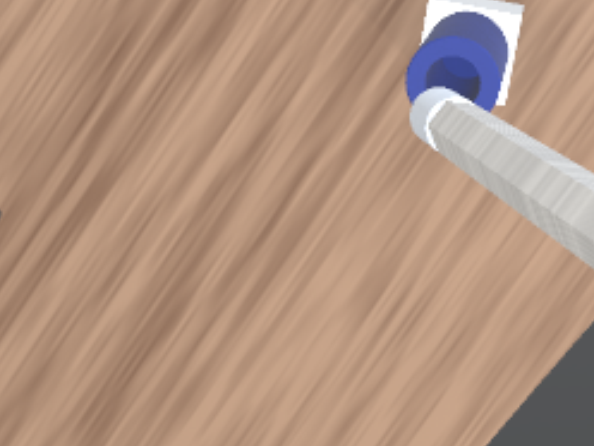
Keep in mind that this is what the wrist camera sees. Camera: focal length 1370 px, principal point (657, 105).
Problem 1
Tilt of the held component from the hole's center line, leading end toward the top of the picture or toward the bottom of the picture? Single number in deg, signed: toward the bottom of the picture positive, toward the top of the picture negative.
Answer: +0.4
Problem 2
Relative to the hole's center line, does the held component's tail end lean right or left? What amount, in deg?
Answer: 20.7° right
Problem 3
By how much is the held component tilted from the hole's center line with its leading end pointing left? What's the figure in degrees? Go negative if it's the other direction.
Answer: +20.7
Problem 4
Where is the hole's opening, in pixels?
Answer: (452, 83)
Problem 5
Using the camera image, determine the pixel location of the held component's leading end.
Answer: (436, 114)
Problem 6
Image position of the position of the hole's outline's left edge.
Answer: (424, 83)
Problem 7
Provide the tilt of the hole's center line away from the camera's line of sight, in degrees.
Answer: 11.4
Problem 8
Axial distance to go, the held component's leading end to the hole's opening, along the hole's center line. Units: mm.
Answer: Unclear when looking along the axis: probably 22 to 52 mm. A side view would settle it.
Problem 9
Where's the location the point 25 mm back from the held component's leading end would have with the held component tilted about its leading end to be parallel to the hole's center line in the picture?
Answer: (423, 143)
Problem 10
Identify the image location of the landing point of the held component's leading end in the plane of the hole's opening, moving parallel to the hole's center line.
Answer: (451, 83)
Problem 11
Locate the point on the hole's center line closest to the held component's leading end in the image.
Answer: (438, 114)
